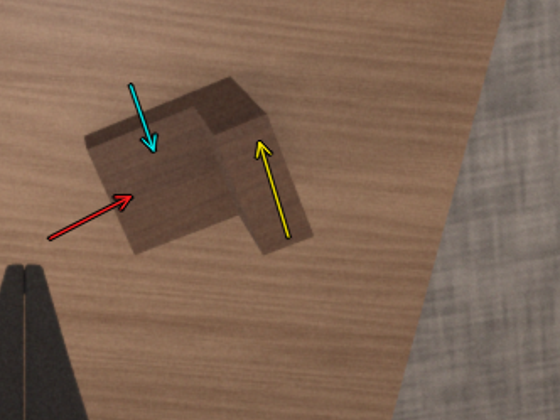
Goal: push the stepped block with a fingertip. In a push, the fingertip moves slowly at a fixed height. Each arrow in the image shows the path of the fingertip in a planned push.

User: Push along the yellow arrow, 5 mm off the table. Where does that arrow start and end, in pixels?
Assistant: From (288, 237) to (259, 142)

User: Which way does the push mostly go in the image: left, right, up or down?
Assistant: up

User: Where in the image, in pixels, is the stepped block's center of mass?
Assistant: (207, 167)

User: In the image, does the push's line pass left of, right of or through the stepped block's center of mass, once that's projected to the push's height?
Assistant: Right of it

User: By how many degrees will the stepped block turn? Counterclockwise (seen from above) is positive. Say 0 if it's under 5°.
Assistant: 33
